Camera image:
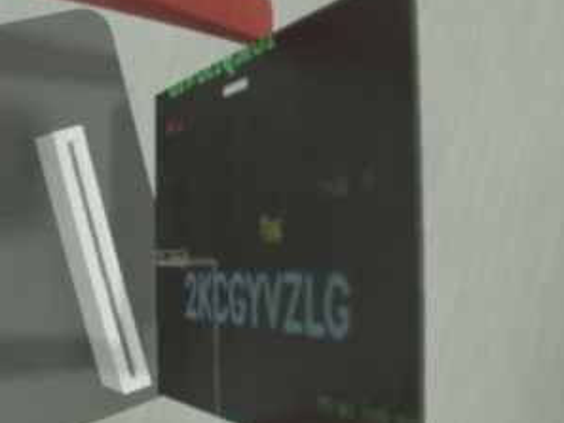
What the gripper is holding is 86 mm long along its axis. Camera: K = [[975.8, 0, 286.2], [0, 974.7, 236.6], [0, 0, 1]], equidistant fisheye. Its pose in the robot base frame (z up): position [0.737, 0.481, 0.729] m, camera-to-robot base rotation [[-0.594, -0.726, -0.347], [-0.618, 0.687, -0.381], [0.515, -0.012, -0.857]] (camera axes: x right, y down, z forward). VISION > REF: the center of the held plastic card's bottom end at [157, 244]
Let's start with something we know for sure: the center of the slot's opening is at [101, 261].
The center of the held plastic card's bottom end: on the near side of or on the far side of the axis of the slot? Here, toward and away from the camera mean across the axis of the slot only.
Near side
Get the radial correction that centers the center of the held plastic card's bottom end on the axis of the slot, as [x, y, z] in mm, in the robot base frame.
[-5.7, -0.8, 0.0]
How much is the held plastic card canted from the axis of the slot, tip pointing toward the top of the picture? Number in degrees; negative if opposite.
-1
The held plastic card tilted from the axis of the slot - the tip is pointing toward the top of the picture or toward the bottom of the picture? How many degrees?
Down, 1°
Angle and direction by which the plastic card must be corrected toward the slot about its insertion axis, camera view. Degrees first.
16° counterclockwise
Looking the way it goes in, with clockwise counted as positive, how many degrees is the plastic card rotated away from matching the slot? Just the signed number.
+16
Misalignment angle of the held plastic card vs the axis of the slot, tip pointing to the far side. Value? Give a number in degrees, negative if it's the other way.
6
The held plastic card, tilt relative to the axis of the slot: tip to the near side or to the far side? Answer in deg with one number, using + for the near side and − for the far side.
-6
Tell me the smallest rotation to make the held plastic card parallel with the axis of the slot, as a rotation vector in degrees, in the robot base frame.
[3, -5, 0]
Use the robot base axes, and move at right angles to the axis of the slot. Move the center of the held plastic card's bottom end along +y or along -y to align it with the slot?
-y
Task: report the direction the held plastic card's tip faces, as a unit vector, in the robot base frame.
[-0.08, -0.06, -0.99]
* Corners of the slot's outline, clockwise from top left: [68, 146], [74, 145], [135, 372], [130, 374]
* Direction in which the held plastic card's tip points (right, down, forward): [-0.43, 0.03, 0.90]
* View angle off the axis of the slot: 20°
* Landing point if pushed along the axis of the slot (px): [82, 245]
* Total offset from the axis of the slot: 6 mm
